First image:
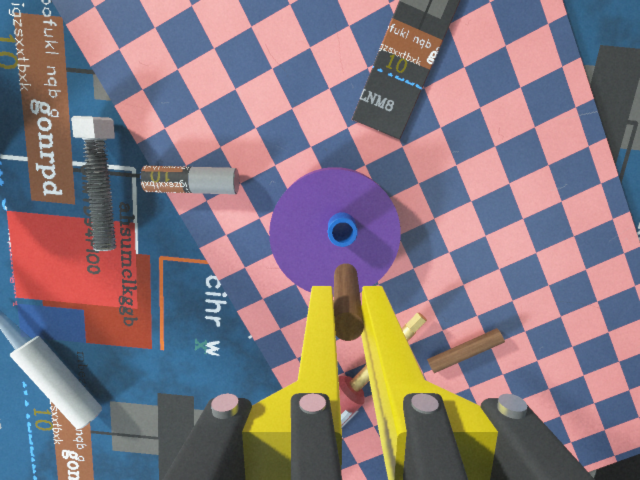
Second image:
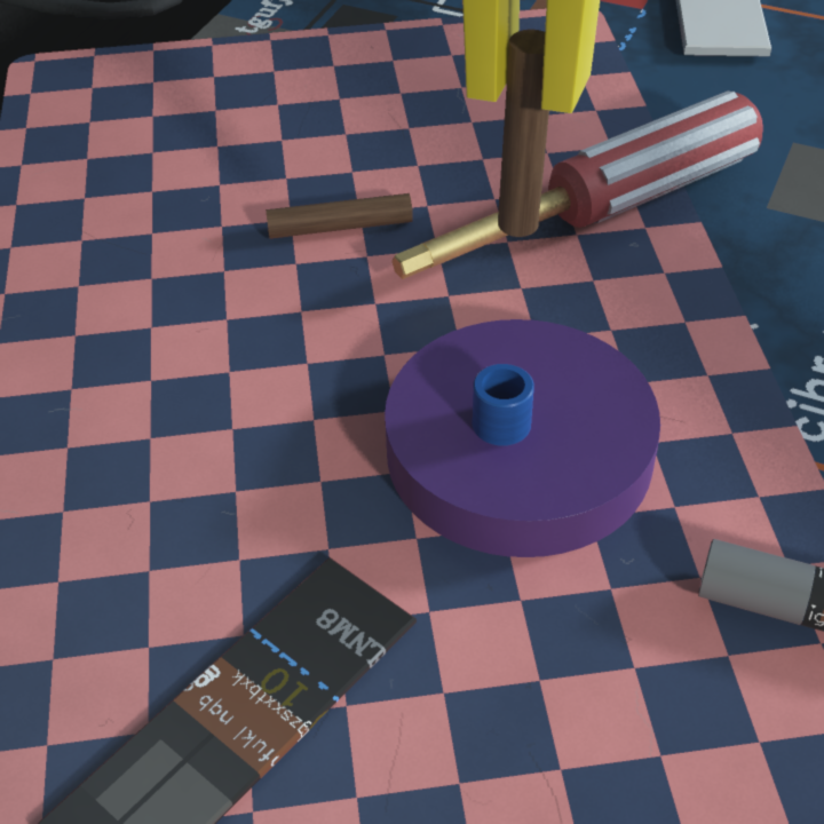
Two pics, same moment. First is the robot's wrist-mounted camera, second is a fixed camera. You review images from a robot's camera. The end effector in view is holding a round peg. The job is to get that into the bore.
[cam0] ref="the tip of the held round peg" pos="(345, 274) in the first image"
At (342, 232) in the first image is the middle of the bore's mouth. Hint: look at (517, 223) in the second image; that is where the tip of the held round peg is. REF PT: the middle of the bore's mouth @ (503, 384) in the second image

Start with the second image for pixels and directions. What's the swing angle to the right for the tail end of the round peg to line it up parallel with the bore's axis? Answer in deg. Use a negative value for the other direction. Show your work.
Tip at (517, 223)
30 mm back along its center line: (527, 109)
If it were straight, that would be at (524, 109)
The difference has a component of 2.9 px to the right
At about 4.84 px/mm, that's 2.9 / 4.84 = 0.6 mm
Its tail end leans asin(0.6 / 30) = 1° that way, so its tip points to the left
So: -1
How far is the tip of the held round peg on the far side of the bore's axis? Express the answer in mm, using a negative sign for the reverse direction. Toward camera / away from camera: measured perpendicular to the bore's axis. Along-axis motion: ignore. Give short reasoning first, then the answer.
The second image: tip at (517, 223), bore at (503, 384)
The first image: tip at (345, 274), bore at (342, 232)
Let g be the gap along the axis, d the offset away from the second image's camera, and s the offset to the right in the second image
s ≈ 1.4 mm
In the second image it looks 36.2 mm out along the axis: 0.7 g + 0.71 d = 36.2
In the first image it looks 16.6 mm out along the axis: 0.24 g + 0.97 d + 0.11 s = 16.6
Solving: g = 46.1 mm, d = 5.6 mm
So: +5.6
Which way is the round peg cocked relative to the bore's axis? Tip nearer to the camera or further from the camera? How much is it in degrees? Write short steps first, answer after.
If it were straight, the round peg would be seen about 52° from end-on
It's seen about 51° from end-on
Its tail end leans 52 - 51 = 1° nearer to the camera, so its tip points further from the camera
So: 1° further
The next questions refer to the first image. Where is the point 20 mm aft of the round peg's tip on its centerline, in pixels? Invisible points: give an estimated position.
(346, 293)
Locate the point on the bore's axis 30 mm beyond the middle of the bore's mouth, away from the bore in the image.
(344, 248)
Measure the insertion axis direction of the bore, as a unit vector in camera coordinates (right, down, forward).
[0.03, -0.26, 0.97]
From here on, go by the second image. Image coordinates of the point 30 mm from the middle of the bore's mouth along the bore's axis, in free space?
(508, 293)
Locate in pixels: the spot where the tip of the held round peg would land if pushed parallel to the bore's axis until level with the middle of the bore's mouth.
(510, 367)
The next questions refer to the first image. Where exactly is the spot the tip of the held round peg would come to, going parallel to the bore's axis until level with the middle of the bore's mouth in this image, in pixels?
(342, 244)
